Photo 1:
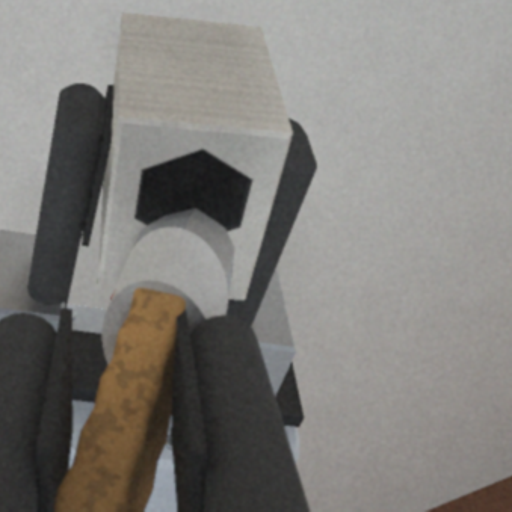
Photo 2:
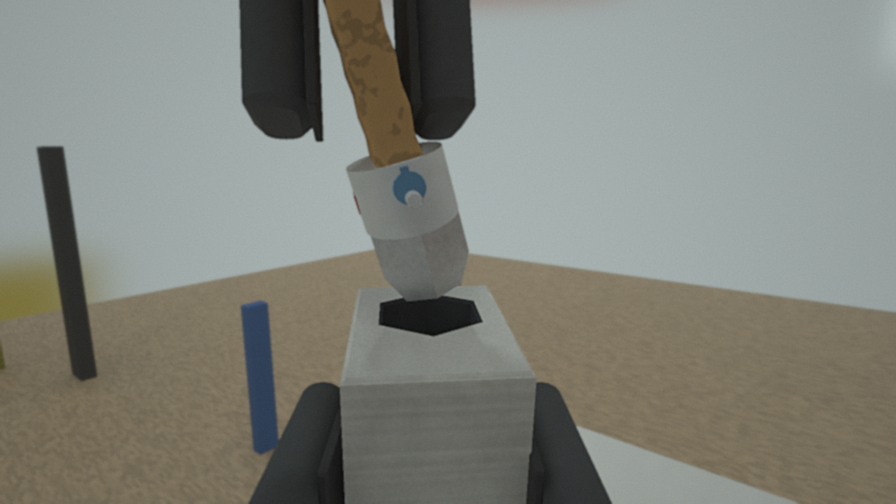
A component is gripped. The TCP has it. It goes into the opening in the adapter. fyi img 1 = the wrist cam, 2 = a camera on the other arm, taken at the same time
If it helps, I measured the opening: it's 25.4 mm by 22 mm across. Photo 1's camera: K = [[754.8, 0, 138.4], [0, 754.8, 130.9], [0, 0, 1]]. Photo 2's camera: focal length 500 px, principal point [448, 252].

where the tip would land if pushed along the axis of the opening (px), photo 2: [431, 317]
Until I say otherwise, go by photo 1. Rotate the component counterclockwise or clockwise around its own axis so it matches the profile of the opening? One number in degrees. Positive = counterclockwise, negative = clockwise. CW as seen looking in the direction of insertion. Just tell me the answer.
-5
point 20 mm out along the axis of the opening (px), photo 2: [429, 229]
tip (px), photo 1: [193, 234]
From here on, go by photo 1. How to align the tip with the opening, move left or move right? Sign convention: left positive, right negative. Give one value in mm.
-0.5
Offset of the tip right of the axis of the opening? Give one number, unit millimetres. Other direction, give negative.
-0.5
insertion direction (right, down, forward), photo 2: [-0.02, 0.96, 0.27]
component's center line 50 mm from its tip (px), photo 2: [364, 58]
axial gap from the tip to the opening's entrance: 7.5 mm
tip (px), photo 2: [431, 286]
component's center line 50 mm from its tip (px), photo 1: [125, 445]
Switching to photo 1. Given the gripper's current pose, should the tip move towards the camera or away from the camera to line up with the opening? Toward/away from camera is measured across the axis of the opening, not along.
towards
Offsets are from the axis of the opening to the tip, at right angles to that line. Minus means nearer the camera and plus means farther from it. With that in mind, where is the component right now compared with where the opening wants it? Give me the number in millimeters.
+3.3 mm
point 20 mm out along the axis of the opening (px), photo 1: [199, 266]
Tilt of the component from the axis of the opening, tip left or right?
right
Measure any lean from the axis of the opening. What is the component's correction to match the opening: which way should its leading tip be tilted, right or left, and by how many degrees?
Left, 16 degrees
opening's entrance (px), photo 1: [192, 199]
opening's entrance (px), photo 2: [429, 312]
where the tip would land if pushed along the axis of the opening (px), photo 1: [191, 211]
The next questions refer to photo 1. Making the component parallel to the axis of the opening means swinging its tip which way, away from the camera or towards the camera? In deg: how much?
towards, 2°
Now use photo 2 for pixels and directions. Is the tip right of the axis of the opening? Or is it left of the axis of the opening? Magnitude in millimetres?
right, 0.5 mm
